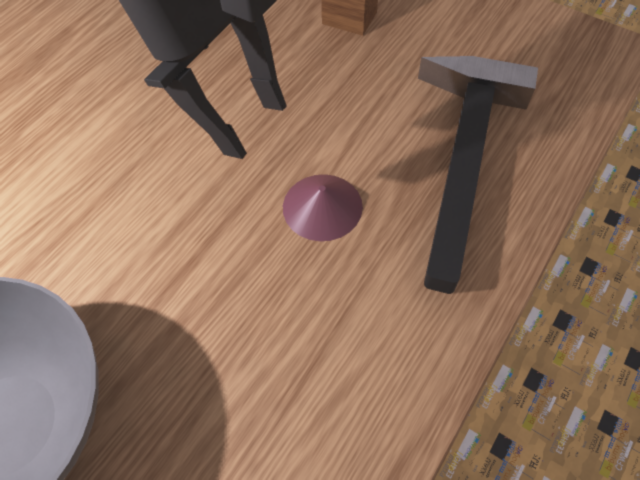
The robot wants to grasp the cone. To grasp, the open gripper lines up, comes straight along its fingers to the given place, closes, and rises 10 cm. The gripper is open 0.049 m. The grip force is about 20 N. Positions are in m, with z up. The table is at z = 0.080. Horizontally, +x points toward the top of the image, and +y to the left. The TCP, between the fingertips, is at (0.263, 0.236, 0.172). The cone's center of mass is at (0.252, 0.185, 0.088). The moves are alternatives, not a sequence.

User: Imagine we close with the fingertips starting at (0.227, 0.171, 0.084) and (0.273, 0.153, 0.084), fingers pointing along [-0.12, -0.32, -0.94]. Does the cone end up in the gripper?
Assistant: No

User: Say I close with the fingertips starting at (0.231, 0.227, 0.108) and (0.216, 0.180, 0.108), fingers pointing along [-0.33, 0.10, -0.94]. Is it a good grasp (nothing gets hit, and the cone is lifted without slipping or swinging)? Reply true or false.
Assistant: false

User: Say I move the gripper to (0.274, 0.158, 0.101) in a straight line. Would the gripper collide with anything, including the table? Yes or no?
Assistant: Yes

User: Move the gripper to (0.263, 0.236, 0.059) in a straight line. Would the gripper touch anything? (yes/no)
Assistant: yes
